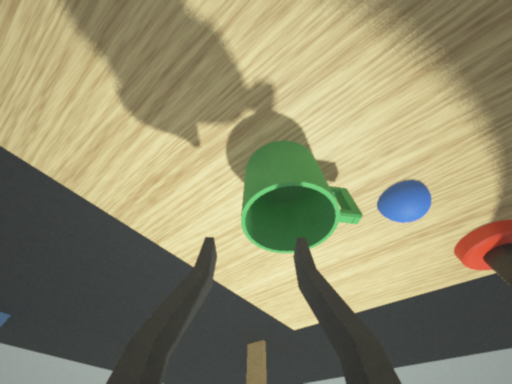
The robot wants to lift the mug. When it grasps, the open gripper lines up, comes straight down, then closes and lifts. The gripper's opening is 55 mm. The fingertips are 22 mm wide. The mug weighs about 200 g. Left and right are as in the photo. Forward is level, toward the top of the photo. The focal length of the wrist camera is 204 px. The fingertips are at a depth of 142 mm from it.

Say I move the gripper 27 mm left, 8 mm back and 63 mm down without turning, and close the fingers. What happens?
It's held firmly, and lifts cleanly.
